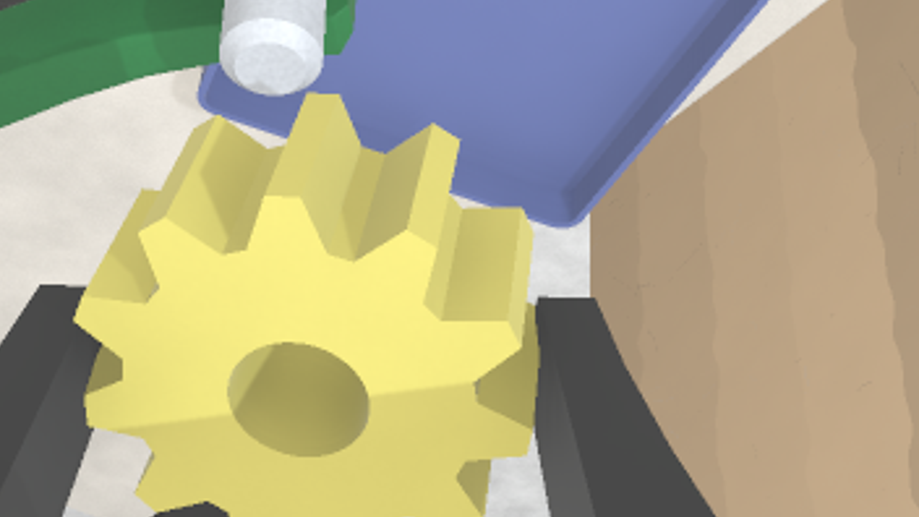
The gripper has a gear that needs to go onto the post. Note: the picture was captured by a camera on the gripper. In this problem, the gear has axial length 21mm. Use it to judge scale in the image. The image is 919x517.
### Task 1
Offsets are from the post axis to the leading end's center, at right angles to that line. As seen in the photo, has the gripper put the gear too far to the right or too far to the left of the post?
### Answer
It has put it too far to the right.
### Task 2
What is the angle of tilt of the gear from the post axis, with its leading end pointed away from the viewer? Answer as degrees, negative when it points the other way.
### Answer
18
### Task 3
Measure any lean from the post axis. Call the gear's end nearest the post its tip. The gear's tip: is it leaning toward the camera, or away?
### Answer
away
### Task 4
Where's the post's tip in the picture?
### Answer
(270, 69)
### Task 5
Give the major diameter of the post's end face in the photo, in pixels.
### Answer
72
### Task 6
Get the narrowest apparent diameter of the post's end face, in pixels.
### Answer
52
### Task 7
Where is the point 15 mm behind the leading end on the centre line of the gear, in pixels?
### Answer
(309, 365)
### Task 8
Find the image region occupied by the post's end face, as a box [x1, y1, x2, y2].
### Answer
[234, 42, 305, 95]
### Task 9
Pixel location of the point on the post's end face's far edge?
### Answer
(269, 95)
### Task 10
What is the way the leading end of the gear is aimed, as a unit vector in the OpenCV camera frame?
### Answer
[0.13, -0.58, 0.80]
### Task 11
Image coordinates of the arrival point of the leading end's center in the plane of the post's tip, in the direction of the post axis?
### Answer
(342, 80)
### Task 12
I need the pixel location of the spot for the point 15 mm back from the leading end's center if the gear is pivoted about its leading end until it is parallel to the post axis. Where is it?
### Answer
(329, 399)
